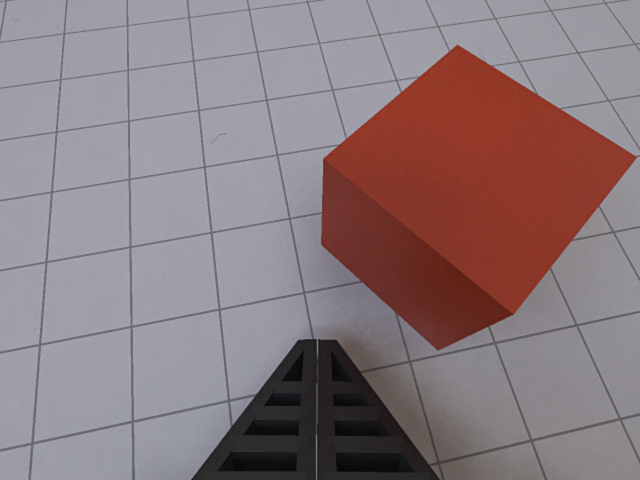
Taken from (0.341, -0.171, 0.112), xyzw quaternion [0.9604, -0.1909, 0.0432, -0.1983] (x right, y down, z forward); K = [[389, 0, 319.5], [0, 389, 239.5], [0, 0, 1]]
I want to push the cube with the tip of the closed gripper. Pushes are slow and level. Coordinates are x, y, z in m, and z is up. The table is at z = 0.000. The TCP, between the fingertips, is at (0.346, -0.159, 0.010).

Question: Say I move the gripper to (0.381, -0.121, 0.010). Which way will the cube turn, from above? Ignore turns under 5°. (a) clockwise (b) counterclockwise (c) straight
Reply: a

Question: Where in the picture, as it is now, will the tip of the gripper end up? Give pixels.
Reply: (377, 188)

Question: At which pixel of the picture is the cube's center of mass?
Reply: (446, 210)
